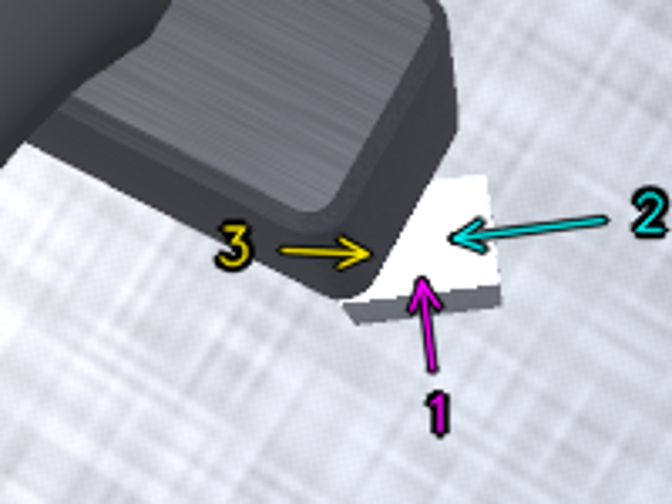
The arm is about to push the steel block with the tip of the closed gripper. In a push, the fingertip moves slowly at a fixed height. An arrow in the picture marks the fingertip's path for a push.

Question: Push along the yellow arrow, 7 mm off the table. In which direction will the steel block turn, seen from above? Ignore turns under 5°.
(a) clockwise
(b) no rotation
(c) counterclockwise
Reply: b
